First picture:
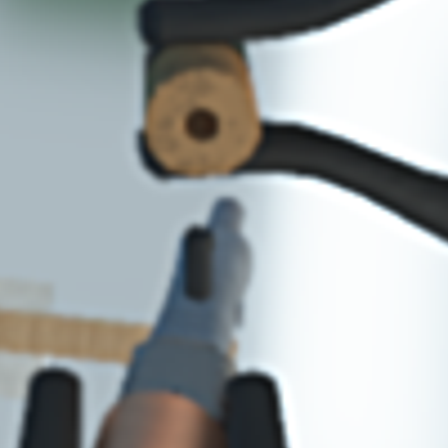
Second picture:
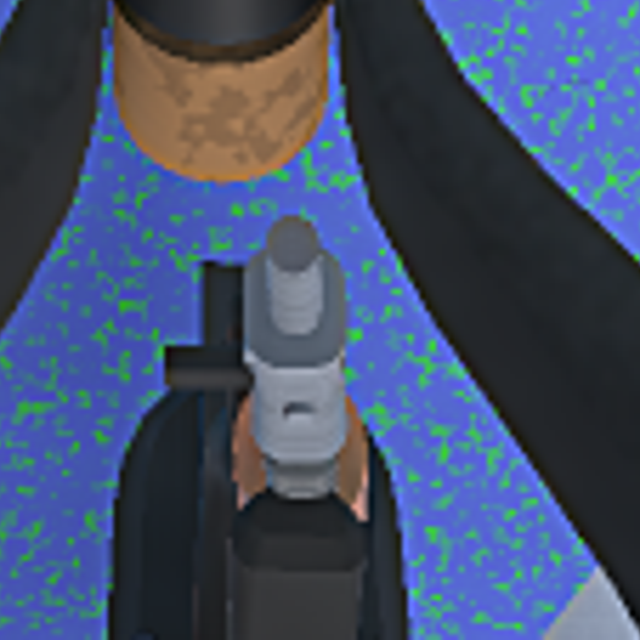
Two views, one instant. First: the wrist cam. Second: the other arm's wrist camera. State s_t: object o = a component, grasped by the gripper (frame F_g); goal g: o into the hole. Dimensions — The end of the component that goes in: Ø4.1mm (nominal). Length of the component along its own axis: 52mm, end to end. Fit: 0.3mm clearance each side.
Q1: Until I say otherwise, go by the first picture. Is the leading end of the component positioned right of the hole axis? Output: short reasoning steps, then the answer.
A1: Leading end at (228, 211), hole at (201, 125)
Gap along the axis ≈ 12.8 mm
Pushed straight in, it lands at (222, 162)
Its miss has a component of 17.6 px right
Scale that way ≈ 7.81 px/mm
Offset = 17.6 / 7.81 = 2.3 mm
Final answer: Yes

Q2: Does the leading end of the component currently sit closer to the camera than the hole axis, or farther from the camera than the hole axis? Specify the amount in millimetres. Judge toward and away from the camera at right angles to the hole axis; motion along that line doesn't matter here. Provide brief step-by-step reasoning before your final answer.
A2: The first picture: leading end at (228, 211), hole at (201, 125)
The second picture: leading end at (292, 244), hole at (220, 84)
Let g be the gap along the axis, d the offset away from the first picture's camera, and s the offset to the right in the first picture
s ≈ 2.3 mm
In the first picture it looks 10.3 mm out along the axis: 0.42 g + 0.91 d - 0.02 s = 10.3
In the second picture it looks 10.1 mm out along the axis: 0.61 g + 0.09 d + 0.79 s = 10.1
Solving: g = 12.8 mm, d = 5.5 mm
Final answer: 5.5 mm farther

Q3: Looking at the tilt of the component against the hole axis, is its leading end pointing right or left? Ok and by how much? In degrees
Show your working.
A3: Leading end at (228, 211)
30 mm back along its center line: (184, 372)
If it were straight, that would be at (247, 367)
The difference has a component of 63.7 px left
At about 10.53 px/mm, that's 63.7 / 10.53 = 6.0 mm
Its rear end leans asin(6.0 / 30) = 12° that way, so its leading end points right
Final answer: 12 degrees right

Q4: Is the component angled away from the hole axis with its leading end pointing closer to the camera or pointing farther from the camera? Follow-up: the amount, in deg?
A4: 1 degree closer

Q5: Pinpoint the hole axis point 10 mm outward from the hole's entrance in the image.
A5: (204, 160)

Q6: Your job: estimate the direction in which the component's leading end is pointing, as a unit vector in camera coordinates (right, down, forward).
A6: [0.25, -0.32, 0.91]

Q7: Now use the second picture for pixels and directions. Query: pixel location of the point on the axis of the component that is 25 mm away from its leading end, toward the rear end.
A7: (297, 379)

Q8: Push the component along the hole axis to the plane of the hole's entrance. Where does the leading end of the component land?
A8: (295, 122)
